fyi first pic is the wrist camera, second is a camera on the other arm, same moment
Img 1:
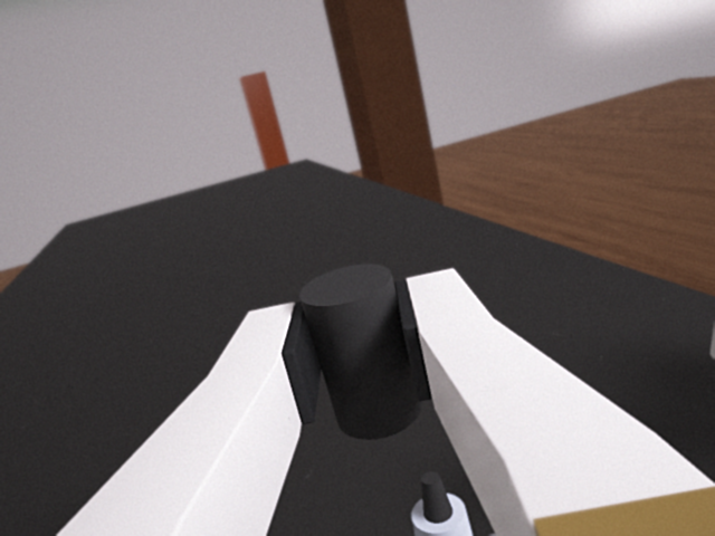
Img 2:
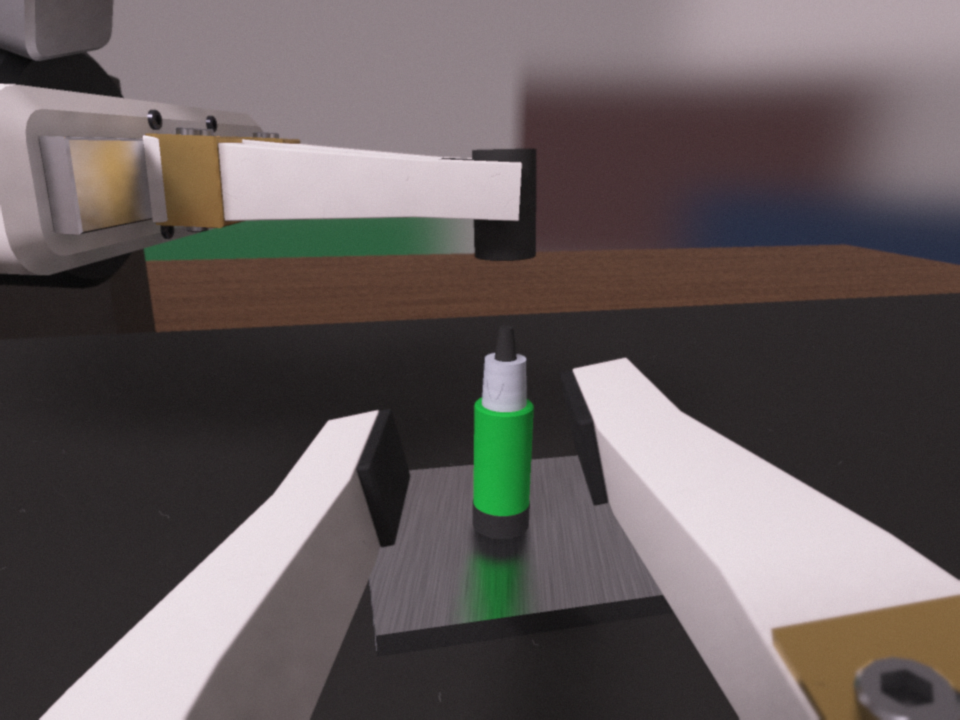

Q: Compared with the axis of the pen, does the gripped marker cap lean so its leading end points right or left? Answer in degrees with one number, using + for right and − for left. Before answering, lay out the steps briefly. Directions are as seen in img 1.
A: Leading end at x=379, y=412
30 mm back along its center line: x=345, y=284
If it were straight, that would be at x=346, y=281
The difference has a component of 1.8 px left
At about 5.18 px/mm, that's 1.8 / 5.18 = 0.3 mm
Its upper end leans asin(0.3 / 30) = 1° that way, so its leading end points right
So: 1
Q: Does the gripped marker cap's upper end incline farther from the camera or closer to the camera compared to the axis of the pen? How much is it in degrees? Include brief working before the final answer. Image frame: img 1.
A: If it were straight, the gripped marker cap would be seen about 58° from end-on
It's seen about 55° from end-on
Its upper end leans 58 - 55 = 3° closer to the camera, so its leading end points farther from the camera
So: Closer, 3 degrees
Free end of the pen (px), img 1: x=430, y=477
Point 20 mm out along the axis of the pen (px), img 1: x=412, y=401
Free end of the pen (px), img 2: x=506, y=327
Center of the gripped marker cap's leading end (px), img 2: x=505, y=256
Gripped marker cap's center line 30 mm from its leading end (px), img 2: x=504, y=149
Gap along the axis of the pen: 19.6 mm
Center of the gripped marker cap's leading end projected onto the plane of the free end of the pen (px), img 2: x=503, y=320
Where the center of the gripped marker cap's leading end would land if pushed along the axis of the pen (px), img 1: x=398, y=487
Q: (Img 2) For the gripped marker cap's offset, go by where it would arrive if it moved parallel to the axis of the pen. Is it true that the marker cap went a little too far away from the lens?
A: Yes
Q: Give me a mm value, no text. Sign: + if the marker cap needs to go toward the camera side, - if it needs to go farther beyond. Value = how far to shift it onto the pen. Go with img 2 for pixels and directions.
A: 7.3
